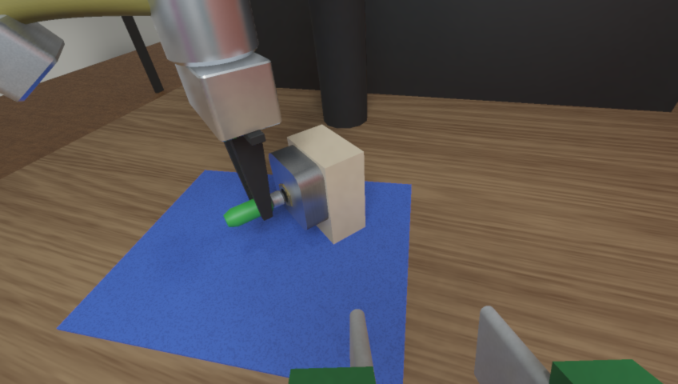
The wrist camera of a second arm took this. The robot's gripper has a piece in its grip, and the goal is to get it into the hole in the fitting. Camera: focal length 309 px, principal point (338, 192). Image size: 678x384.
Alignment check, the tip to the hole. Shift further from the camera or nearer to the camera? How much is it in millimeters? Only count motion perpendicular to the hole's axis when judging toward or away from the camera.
Hard to tell from this view: probably between 3 mm nearer and 13 mm further. I'd look again from closer, or from another side.
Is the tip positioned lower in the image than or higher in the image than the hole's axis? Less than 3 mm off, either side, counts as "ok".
ok
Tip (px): (282, 196)
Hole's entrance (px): (284, 195)
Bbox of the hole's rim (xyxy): [281, 188, 288, 202]
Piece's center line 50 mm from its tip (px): (231, 218)
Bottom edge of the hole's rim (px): (287, 202)
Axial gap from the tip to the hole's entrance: 2 mm
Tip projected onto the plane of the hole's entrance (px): (284, 195)
